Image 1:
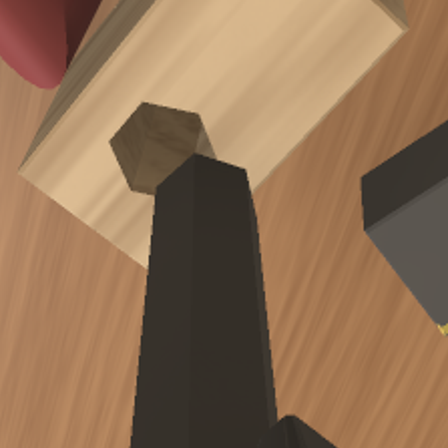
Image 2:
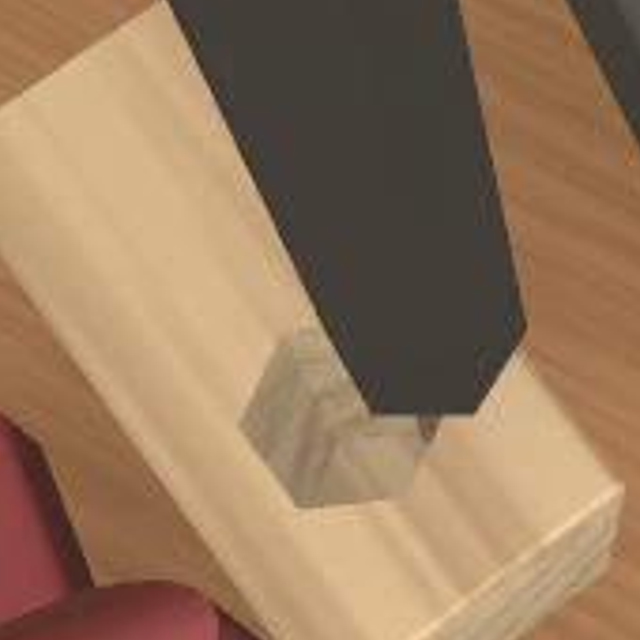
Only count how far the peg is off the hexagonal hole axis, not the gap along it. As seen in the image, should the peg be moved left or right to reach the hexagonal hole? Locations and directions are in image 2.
Left

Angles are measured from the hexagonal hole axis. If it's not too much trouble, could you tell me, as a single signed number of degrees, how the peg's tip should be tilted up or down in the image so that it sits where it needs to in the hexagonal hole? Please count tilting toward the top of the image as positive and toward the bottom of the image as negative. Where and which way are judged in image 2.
+5.6°

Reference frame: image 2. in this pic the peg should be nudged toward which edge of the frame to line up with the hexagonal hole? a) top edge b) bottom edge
b

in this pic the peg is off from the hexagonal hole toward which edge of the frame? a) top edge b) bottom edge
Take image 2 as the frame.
a

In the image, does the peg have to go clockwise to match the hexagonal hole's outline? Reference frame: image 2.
No.

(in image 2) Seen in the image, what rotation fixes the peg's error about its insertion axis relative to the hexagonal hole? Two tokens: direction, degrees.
anticlockwise 7.5

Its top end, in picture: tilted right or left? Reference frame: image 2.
left
